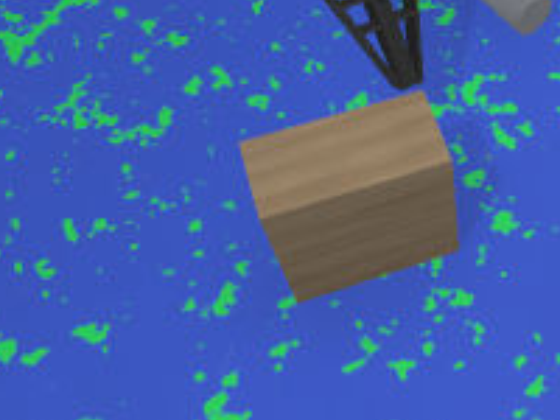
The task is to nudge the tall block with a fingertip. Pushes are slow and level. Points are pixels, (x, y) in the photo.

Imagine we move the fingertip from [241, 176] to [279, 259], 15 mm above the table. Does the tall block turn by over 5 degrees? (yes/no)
yes
